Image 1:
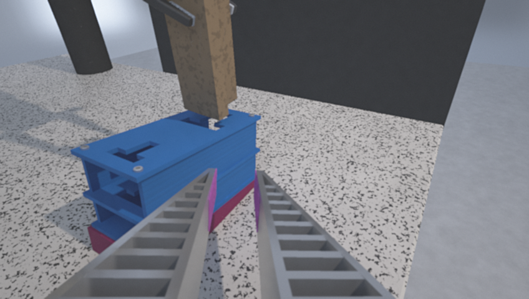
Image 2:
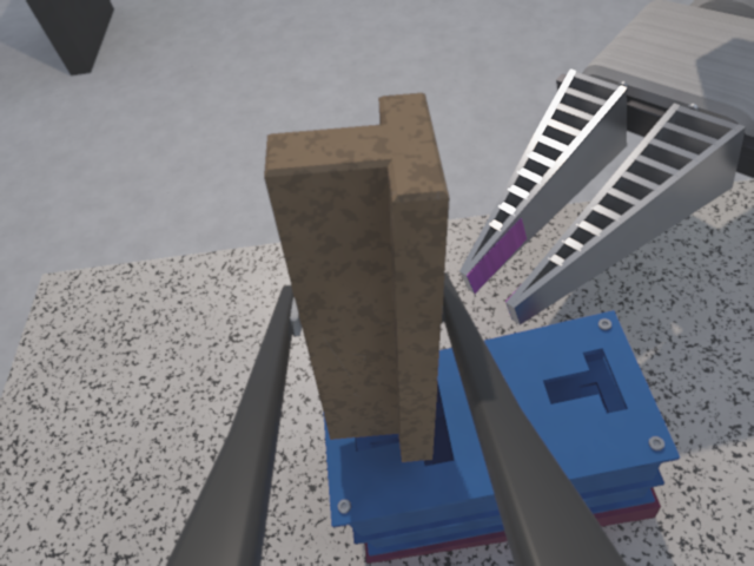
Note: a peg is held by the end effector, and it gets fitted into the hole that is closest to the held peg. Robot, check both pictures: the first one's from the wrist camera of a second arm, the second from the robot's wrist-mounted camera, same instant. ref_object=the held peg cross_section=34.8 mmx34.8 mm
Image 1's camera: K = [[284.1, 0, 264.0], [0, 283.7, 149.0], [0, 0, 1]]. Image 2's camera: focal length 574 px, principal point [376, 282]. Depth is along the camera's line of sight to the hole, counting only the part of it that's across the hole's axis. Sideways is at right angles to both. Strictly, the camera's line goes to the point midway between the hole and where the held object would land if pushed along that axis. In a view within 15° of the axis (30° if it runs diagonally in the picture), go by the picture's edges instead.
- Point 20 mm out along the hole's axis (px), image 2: [387, 402]
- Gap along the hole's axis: 8.8 mm
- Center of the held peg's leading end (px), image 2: [377, 418]
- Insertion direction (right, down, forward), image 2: [0.23, 0.56, 0.79]
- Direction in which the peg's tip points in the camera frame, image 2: [0.05, 0.64, 0.77]
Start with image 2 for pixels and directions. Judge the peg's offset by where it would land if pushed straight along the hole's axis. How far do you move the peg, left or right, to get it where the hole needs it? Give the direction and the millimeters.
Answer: 5.8 mm right
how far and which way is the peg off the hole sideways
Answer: 5.8 mm left
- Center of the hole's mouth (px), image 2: [399, 424]
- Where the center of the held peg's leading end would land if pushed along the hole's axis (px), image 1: [217, 116]
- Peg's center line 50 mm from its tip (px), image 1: [208, 39]
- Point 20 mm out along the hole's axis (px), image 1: [211, 93]
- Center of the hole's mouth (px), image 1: [212, 118]
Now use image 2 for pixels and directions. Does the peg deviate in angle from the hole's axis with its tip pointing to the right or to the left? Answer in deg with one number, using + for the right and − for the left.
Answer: -12
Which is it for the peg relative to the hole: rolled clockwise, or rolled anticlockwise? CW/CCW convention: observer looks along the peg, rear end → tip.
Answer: Clockwise
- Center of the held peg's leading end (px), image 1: [216, 106]
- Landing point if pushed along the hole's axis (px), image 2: [383, 427]
